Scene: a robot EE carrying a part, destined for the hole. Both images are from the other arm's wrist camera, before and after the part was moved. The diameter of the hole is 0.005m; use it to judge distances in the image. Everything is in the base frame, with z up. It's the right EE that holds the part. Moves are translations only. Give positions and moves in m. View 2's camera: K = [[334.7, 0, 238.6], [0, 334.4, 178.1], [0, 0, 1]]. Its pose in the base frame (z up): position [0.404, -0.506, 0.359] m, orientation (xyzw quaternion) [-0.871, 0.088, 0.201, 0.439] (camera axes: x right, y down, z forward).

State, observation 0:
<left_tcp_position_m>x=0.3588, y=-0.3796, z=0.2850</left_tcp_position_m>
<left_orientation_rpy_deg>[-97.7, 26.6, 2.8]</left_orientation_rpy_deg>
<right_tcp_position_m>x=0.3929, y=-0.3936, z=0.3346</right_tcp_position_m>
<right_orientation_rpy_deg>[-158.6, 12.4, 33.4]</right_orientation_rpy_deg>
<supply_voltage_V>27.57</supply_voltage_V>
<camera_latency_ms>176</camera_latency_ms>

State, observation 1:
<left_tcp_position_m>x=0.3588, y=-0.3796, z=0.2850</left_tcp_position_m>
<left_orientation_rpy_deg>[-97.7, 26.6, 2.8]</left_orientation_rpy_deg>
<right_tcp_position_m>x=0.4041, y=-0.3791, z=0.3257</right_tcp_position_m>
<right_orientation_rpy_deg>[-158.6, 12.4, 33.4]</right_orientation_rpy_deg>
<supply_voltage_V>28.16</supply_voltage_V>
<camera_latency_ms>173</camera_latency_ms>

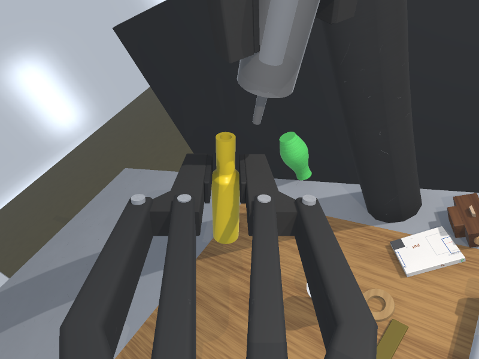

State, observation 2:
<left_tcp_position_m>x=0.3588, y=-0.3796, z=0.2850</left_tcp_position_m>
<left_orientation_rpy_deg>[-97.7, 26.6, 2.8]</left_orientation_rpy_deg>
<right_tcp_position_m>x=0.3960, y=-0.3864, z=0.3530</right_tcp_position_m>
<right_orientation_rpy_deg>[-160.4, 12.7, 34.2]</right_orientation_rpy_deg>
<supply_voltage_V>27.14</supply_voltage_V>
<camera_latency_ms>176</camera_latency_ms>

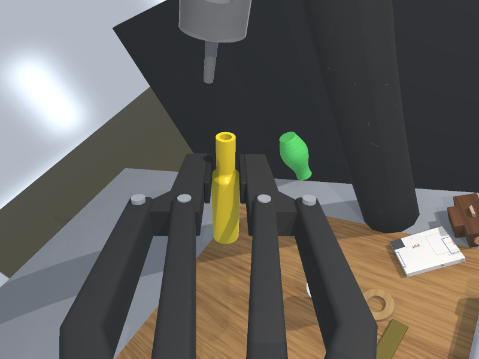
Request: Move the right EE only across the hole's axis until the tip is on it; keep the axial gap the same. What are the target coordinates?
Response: x=0.4017, y=-0.3859, z=0.3501

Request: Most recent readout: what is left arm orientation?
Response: [-97.7, 26.6, 2.8]

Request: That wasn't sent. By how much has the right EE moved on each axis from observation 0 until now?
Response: x=0.0031, y=0.0072, z=0.0184

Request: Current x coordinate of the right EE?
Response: 0.3960

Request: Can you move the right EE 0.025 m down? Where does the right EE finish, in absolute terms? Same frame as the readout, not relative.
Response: x=0.3960, y=-0.3864, z=0.3280
